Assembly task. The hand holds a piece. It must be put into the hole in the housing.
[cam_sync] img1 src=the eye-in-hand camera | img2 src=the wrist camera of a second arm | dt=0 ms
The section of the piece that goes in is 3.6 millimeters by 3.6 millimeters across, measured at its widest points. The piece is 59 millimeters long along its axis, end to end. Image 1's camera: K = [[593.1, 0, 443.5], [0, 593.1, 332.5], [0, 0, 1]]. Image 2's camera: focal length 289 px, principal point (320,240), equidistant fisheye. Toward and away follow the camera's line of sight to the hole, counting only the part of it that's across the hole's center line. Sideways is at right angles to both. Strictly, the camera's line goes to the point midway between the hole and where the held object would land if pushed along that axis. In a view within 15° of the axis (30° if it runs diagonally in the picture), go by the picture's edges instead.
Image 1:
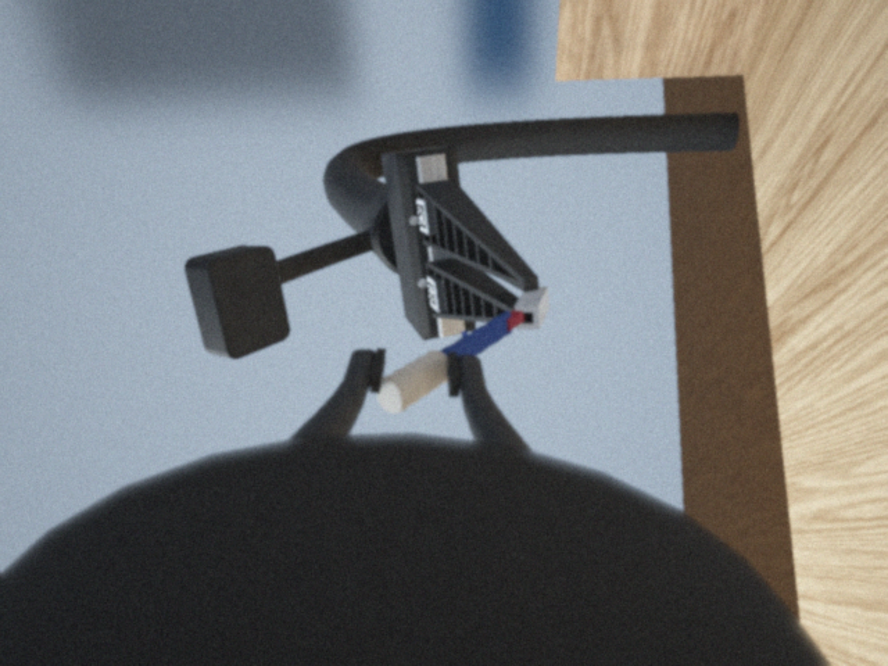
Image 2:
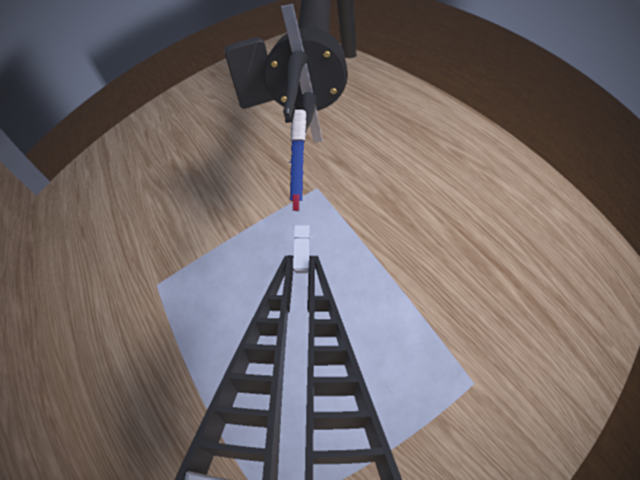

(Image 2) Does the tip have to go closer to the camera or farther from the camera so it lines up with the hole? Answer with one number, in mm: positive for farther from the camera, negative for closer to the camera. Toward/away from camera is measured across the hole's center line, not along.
0.5
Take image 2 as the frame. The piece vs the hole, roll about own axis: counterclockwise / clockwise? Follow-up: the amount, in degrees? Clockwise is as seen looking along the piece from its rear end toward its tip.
Can't tell exactly from this view: probably between 8° clockwise and 21° counterclockwise. A closer look or another angle would help.
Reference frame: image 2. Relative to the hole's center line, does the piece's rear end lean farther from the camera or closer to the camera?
Closer
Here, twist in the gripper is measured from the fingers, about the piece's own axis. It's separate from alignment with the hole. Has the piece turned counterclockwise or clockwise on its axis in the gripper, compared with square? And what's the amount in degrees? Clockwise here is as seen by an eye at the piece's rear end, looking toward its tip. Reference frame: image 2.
Hard to tell from this view: somewhere between 11° clockwise and 18° counterclockwise. I'd look again from closer, or from another side.
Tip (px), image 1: (518,316)
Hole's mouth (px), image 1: (527,318)
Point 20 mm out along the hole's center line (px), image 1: (516,340)
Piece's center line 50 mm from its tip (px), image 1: (412,382)
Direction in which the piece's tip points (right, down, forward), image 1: [0.59, -0.33, 0.74]
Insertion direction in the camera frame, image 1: [0.28, -0.33, 0.90]
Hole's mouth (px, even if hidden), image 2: (302,228)
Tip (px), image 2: (295,210)
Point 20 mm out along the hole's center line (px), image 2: (303,195)
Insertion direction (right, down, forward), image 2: [0.00, 0.93, -0.36]
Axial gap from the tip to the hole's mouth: 9.9 mm
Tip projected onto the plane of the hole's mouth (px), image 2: (295,227)
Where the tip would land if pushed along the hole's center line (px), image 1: (523,306)
